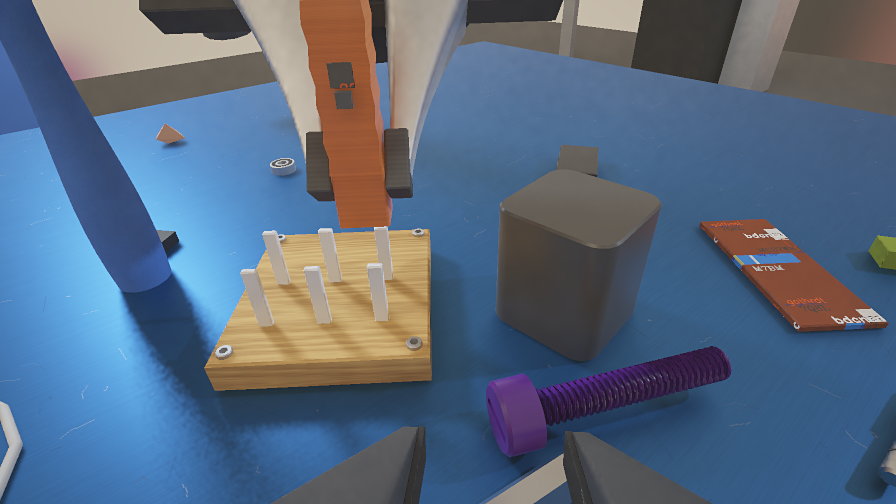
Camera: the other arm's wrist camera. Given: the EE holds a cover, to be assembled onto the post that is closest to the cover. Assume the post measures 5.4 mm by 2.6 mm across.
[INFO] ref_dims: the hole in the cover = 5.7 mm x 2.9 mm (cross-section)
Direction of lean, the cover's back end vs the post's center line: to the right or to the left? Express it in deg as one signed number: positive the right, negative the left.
0.0
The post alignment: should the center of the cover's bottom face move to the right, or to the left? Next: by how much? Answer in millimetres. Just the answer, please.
0.0 mm
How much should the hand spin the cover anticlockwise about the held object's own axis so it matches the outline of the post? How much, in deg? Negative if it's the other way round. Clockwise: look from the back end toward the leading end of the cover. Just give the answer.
0.0
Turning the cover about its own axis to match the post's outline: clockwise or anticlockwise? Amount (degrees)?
0.0 degrees
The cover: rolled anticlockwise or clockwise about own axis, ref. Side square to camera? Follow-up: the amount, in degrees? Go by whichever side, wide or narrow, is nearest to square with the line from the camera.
Clockwise, 10.4 degrees
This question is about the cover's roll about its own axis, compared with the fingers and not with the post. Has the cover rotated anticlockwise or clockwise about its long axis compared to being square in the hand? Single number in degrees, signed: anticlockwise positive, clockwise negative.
0.0
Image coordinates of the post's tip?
(374, 264)
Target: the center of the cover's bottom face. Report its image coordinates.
(367, 217)
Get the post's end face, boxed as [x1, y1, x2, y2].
[368, 263, 380, 266]
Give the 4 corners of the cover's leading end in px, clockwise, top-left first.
(346, 208), (392, 206), (390, 226), (339, 229)
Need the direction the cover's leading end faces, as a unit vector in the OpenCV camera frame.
[0.03, 0.82, 0.57]
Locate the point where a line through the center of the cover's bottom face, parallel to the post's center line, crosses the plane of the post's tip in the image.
(374, 264)
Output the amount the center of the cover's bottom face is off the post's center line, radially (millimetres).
0.0 mm
